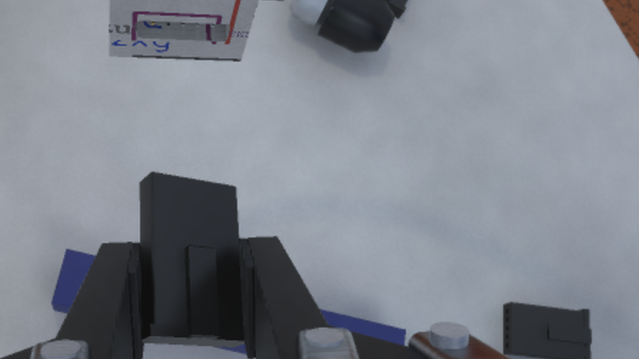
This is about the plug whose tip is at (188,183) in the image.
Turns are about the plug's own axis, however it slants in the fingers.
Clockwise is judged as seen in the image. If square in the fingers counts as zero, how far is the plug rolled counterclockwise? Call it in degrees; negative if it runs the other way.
-28

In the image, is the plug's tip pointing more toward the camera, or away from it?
away
